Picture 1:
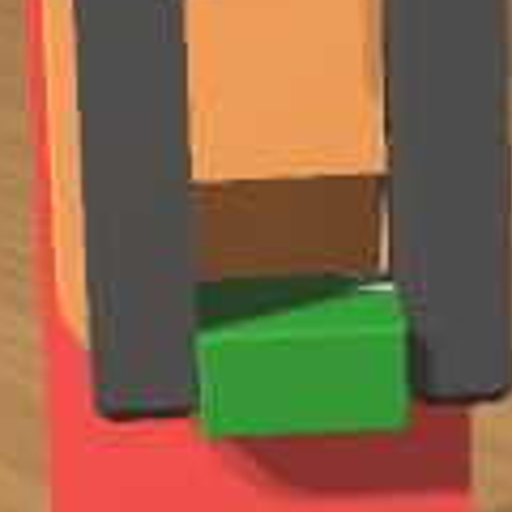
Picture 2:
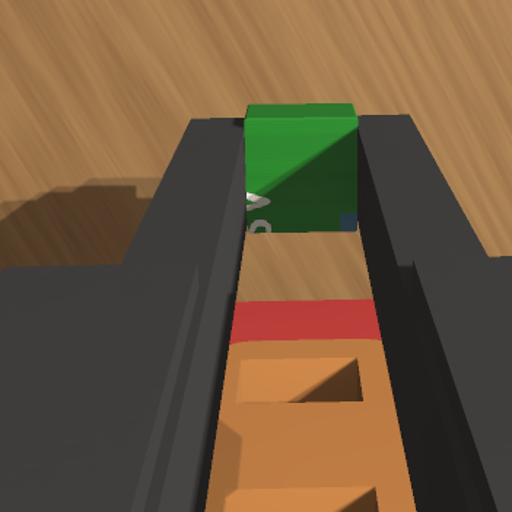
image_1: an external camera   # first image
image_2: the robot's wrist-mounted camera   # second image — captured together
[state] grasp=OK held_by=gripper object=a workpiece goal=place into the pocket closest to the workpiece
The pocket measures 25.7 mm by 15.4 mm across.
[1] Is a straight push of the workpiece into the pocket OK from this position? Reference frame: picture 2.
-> Yes. It's lined up and straight, so guide it straight in.
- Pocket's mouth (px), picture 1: x=276, y=242
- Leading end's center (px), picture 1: x=289, y=323
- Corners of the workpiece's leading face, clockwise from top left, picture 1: x=188, y=279, x=387, y=269, x=390, y=367, x=192, y=377
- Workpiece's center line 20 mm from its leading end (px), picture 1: x=302, y=375
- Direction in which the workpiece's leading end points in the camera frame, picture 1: [0.02, -0.25, 0.97]
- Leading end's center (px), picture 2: x=302, y=221
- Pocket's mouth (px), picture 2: x=299, y=379
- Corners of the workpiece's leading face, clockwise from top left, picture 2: x=250, y=211, x=352, y=210, x=357, y=232, x=247, y=233
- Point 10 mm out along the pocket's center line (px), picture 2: x=298, y=336
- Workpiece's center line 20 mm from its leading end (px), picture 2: x=300, y=126
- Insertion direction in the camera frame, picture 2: [0.01, 0.98, 0.21]
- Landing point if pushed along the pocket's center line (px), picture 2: x=304, y=379
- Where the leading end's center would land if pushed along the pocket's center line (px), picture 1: x=267, y=241
